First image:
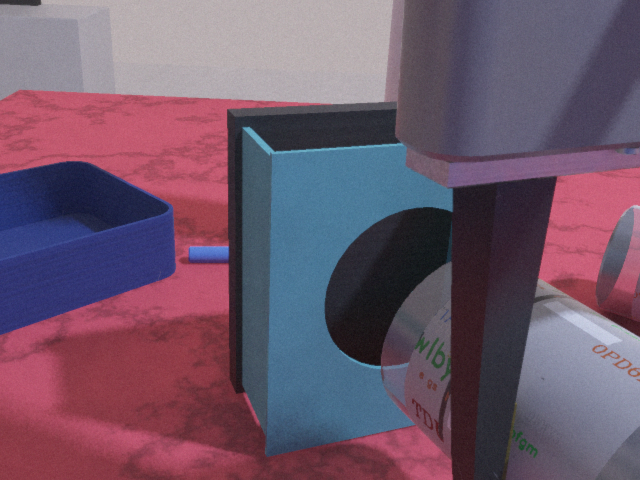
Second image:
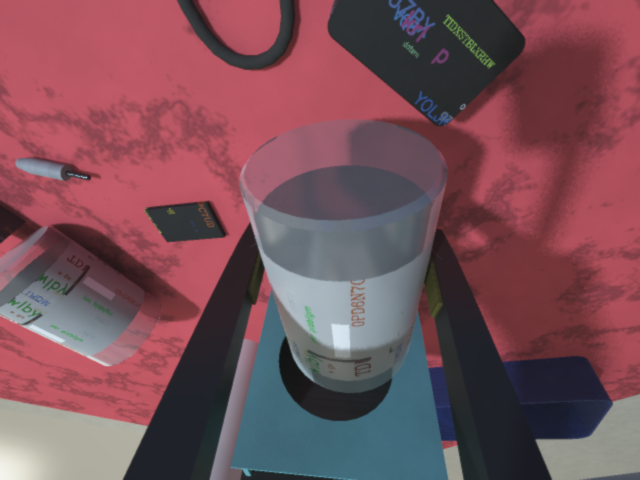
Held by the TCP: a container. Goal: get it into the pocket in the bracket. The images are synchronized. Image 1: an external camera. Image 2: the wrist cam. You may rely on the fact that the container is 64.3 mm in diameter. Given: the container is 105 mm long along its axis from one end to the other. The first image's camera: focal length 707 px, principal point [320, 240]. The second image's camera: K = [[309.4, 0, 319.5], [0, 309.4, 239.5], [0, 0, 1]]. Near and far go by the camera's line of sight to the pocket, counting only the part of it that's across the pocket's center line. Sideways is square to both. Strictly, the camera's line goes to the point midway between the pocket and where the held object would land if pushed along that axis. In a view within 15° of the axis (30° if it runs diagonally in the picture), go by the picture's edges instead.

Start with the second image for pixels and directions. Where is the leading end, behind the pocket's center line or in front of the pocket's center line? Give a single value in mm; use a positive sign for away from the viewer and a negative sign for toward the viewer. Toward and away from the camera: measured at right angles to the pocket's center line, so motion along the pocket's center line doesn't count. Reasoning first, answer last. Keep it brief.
The second image: leading end at [348, 332], pocket at [336, 357]
The first image: leading end at [453, 333], pocket at [409, 291]
Let g be the gap along the axis, d the offset away from the second image's camera, and s the offset to the right in the second image
s ≈ 3.5 mm
In the second image it looks 13.7 mm out along the axis: 0.43 g + 0.9 d - 0.02 s = 13.7
In the first image it looks 21.4 mm out along the axis: 0.64 g + 0.45 d - 0.62 s = 21.4
Solving: g = 39.3 mm, d = -3.5 mm
Answer: -3.5
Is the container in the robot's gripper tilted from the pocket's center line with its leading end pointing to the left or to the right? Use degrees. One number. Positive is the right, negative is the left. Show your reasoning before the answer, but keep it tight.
Leading end at [348, 332]
50 mm back along its center line: [345, 272]
If it were straight, that would be at [362, 274]
The difference has a component of 17.1 px to the left
At about 2.33 px/mm, that's 17.1 / 2.33 = 7.3 mm
Its back end leans asin(7.3 / 50) = 8° that way, so its leading end points to the right
Answer: 8
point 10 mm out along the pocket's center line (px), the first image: [420, 303]
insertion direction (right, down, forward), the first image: [-0.35, -0.40, 0.85]
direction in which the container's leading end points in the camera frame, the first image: [-0.48, -0.39, 0.78]
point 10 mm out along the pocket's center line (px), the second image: [337, 350]
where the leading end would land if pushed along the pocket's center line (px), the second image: [340, 363]
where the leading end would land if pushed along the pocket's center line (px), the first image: [403, 284]
